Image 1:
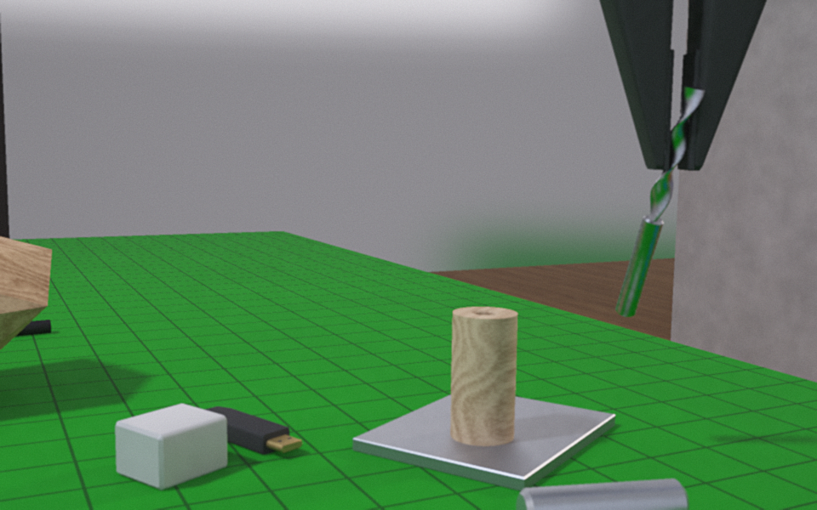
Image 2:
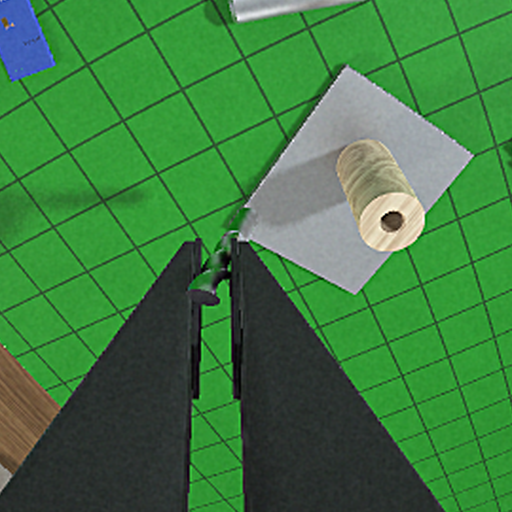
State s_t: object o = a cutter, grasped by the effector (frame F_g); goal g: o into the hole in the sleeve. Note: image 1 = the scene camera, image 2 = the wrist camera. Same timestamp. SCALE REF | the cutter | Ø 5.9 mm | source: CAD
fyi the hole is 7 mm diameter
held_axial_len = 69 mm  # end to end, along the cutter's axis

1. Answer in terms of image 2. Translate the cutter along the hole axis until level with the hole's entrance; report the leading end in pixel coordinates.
(247, 215)
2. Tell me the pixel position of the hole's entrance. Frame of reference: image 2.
(392, 222)
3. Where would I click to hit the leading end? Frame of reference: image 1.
(624, 313)
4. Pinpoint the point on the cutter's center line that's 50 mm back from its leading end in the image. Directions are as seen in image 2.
(219, 267)
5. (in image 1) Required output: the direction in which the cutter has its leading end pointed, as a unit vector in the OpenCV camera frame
[-0.16, 0.89, 0.43]
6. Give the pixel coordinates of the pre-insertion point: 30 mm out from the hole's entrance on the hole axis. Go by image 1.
(487, 212)
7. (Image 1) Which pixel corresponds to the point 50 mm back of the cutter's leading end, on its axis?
(673, 154)
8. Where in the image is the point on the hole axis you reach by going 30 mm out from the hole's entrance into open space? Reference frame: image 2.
(420, 285)
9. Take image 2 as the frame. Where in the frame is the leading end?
(247, 217)
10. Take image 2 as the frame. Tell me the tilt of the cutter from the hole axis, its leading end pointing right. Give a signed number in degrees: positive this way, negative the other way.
3
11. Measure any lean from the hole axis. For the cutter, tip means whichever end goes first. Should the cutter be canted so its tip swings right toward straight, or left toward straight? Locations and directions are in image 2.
Left
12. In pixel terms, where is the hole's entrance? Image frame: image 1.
(485, 312)
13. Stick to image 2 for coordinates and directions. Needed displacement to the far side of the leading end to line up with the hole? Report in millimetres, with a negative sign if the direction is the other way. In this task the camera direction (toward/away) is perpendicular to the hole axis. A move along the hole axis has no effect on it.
15
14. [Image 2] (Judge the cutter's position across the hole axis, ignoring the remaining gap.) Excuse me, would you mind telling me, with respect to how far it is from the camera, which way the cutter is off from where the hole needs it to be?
Too near the camera
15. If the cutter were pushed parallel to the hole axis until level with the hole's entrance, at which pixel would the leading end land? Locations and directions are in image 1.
(624, 316)
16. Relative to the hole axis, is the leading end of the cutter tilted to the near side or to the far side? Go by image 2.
far side
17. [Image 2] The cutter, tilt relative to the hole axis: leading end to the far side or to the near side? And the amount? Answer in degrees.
far side, 20°
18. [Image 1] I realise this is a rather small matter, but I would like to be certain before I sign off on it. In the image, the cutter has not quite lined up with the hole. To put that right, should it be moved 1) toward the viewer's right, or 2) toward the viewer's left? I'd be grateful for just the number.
2
